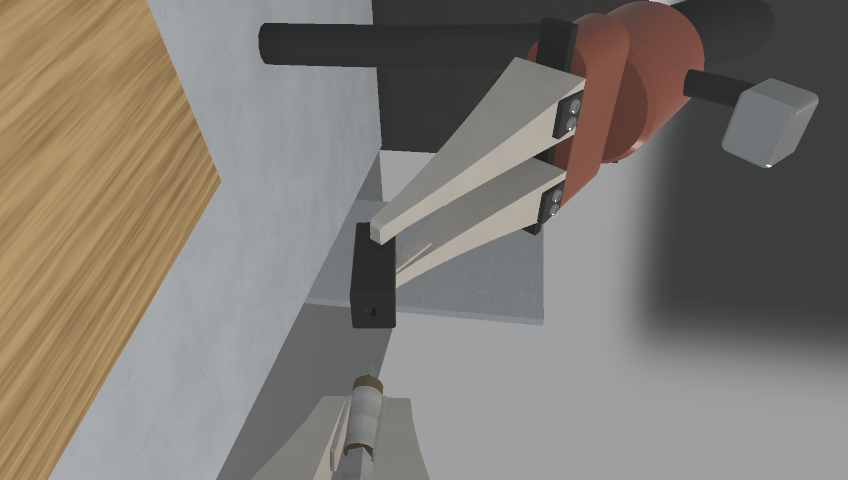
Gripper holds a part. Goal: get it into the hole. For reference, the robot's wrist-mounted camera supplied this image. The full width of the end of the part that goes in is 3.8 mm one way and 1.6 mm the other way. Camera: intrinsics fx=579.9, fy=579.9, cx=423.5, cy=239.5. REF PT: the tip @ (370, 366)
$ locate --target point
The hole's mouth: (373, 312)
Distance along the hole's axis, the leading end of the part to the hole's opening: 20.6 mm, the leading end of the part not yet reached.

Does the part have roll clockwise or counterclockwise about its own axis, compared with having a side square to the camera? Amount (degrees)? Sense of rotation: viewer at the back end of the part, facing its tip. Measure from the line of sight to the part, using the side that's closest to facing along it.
Can't tell exactly from this view: somewhere between 21.0 degrees counterclockwise and 51.0 degrees counterclockwise. I'd look again from closer, or from another side.
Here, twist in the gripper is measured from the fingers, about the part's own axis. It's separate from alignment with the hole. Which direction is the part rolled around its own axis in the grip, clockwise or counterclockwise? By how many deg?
Can't tell exactly from this view: probably between 7.0 degrees counterclockwise and 36.0 degrees counterclockwise. A closer look or another angle would help.
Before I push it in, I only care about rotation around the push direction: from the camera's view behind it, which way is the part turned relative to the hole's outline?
Counterclockwise
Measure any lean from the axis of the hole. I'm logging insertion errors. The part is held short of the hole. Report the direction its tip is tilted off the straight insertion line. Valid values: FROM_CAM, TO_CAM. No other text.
FROM_CAM
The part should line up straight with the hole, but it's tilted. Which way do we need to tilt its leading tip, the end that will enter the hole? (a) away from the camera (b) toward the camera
b
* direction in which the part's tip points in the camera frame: [0.02, -0.61, 0.79]
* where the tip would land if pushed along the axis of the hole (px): (373, 315)
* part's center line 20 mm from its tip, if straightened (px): (368, 426)
